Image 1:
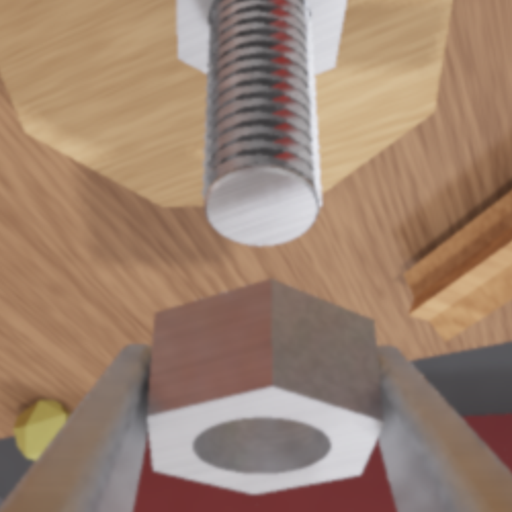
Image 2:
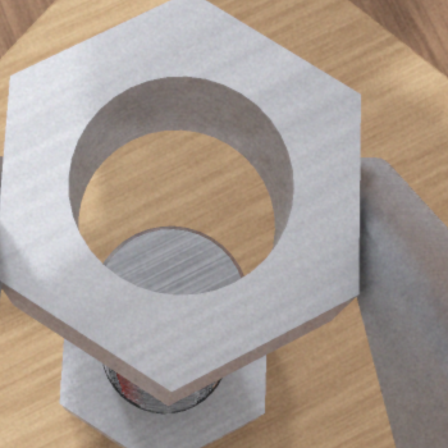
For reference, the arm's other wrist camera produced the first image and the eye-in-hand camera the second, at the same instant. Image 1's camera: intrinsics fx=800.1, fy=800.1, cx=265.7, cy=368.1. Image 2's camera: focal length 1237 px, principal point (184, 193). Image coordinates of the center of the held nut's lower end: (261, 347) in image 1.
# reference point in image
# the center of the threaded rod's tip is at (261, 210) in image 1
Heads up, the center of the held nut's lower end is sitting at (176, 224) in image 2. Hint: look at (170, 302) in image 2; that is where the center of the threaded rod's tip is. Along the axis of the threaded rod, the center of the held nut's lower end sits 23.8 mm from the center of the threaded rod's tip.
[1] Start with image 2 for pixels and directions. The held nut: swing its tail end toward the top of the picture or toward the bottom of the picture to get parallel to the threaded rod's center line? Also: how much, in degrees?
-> 0 degrees
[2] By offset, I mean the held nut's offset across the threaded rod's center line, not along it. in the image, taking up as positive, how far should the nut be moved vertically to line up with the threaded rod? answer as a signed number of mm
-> -4 mm
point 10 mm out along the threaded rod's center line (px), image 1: (262, 259)
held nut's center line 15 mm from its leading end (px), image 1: (261, 435)
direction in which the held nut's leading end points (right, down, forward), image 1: [-0.01, -0.87, 0.50]
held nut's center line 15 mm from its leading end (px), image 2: (180, 188)
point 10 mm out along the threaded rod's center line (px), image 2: (172, 289)
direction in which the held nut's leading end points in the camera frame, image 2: [-0.03, 0.24, 0.97]
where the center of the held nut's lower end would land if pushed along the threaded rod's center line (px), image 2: (172, 266)
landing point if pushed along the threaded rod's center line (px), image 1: (260, 228)
